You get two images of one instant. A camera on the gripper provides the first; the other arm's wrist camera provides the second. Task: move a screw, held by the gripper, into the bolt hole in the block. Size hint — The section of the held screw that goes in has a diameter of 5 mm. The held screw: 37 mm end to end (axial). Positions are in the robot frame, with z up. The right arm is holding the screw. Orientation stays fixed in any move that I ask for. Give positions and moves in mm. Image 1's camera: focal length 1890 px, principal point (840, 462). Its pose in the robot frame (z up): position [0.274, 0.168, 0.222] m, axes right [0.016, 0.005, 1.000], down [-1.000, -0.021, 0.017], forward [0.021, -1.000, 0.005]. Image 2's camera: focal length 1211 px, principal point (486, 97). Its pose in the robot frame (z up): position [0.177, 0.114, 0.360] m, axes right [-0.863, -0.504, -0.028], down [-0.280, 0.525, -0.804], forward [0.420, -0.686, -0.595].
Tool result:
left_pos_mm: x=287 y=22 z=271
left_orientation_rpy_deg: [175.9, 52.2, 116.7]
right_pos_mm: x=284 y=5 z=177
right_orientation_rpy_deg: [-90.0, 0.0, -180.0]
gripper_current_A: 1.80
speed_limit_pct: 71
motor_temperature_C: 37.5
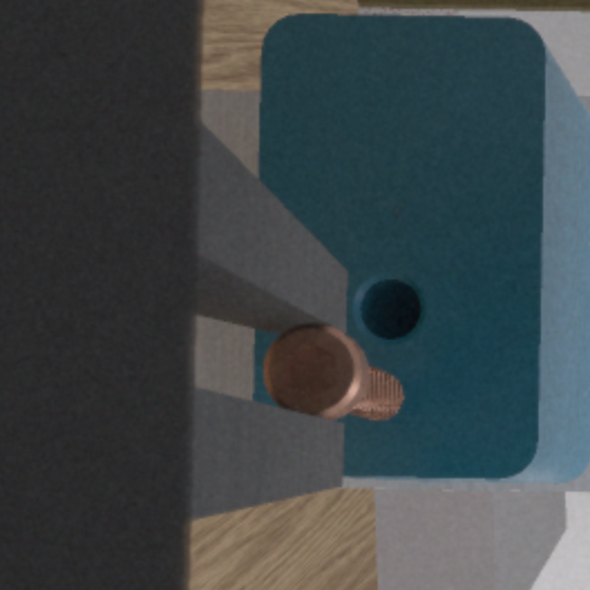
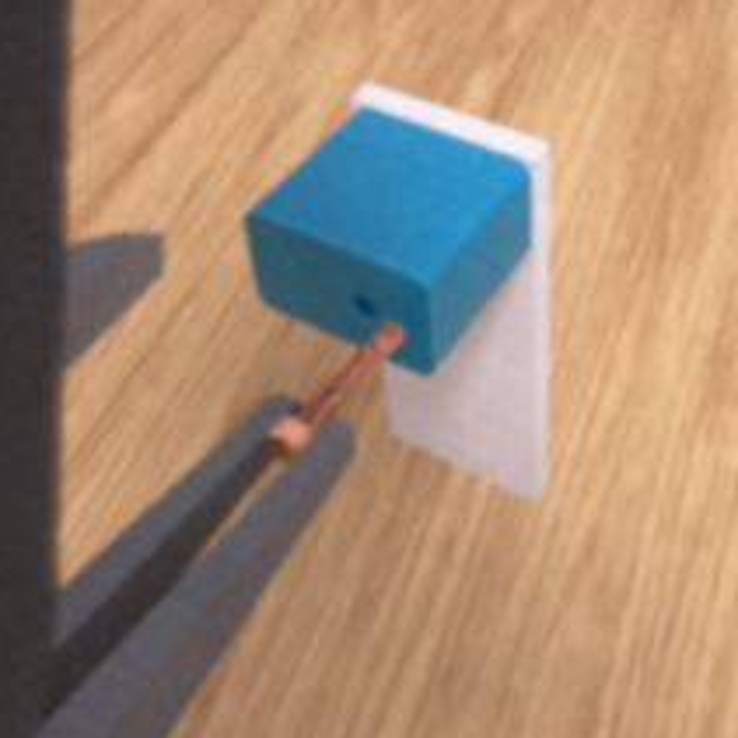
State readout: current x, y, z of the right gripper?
x=284 y=5 z=177
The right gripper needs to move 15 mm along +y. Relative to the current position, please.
x=0 y=15 z=0
